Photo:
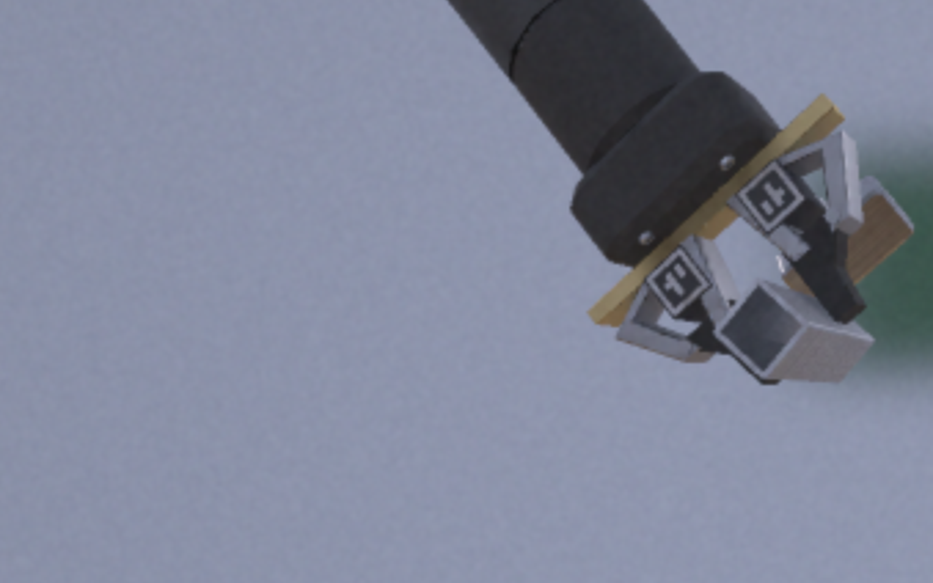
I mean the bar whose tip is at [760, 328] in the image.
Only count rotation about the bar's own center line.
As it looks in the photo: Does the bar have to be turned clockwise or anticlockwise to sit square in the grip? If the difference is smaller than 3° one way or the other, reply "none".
Clockwise
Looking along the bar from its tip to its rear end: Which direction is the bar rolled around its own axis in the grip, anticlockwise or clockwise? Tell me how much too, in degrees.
10° anticlockwise
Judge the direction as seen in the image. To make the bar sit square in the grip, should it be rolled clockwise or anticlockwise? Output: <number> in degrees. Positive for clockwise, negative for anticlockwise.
+10
